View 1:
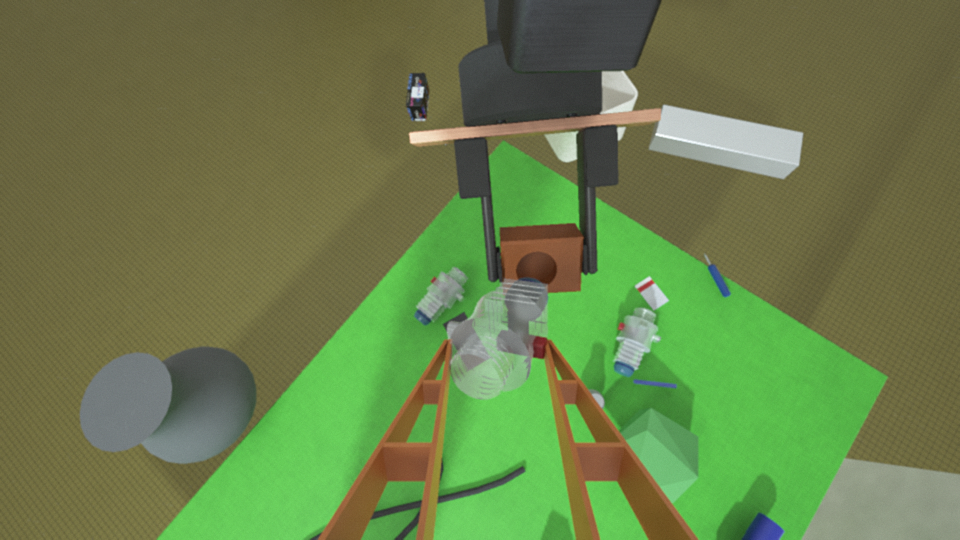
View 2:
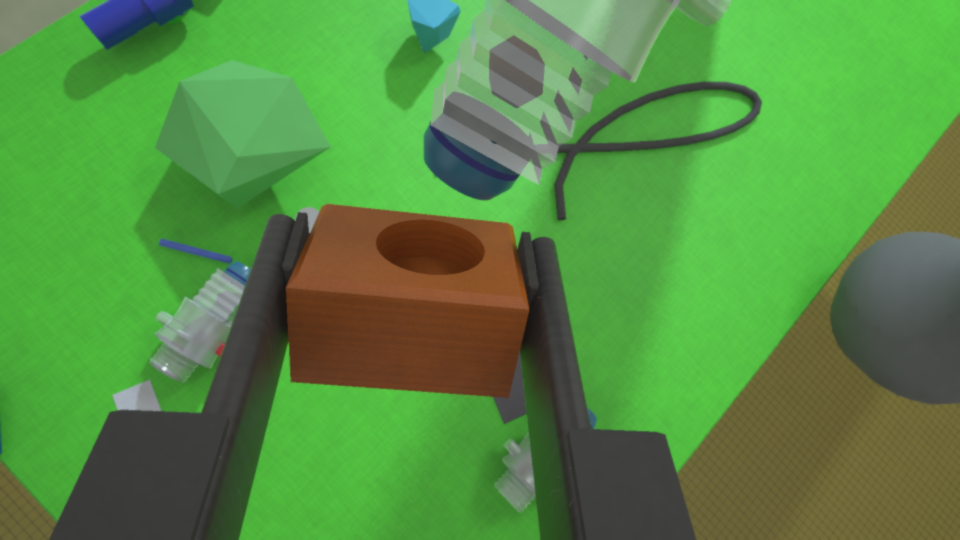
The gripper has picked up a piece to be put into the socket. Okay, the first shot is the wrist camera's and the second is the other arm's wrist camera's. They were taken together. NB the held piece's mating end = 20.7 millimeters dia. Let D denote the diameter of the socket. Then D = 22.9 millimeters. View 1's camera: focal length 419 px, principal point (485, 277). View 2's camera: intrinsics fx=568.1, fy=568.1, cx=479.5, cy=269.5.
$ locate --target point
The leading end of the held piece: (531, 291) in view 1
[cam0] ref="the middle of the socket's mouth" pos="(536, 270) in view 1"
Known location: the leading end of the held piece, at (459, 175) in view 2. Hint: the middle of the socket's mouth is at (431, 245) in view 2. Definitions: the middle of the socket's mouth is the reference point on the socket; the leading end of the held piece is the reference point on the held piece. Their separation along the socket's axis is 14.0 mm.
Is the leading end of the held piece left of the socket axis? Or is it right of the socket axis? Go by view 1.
left
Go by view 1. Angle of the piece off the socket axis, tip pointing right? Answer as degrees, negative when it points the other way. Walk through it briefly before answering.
Tip at (531, 291)
50 mm back along its center line: (497, 343)
If it were straight, that would be at (542, 348)
The difference has a component of 43.7 px left
At about 2.32 px/mm, that's 43.7 / 2.32 = 18.8 mm
Its tail end leans asin(18.8 / 50) = 22° that way, so its tip points right
Final answer: 22
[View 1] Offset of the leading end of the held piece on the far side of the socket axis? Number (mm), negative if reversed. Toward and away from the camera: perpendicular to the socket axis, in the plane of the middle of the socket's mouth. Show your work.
View 1: tip at (531, 291), socket at (536, 270)
View 2: tip at (459, 175), socket at (431, 245)
Let g be the gap along the axis, d the offset away from view 1's camera, and s the offset to the right in view 1
s ≈ -5.3 mm
In view 1 it looks 10.4 mm out along the axis: 0.45 g + 0.89 d + 0.02 s = 10.4
In view 2 it looks 15.0 mm out along the axis: 0.87 g + 0.49 d - 0.1 s = 15.0
Solving: g = 14.0 mm, d = 4.7 mm
Final answer: 4.7
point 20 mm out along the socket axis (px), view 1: (540, 287)
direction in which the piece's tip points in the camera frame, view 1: [0.39, -0.42, 0.82]
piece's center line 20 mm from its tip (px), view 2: (511, 90)
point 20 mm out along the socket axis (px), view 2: (441, 155)
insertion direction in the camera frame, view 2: [-0.14, 0.84, 0.52]
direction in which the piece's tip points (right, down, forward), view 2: [-0.51, 0.73, 0.45]
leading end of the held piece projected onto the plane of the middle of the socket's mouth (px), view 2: (451, 234)
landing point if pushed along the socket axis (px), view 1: (529, 280)
